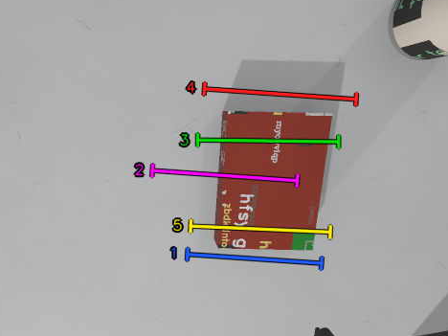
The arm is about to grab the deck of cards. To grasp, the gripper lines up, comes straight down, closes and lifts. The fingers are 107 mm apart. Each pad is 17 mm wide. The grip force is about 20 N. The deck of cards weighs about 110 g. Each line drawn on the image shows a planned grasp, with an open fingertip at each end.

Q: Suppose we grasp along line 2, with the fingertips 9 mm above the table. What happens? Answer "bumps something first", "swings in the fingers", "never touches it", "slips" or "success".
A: bumps something first
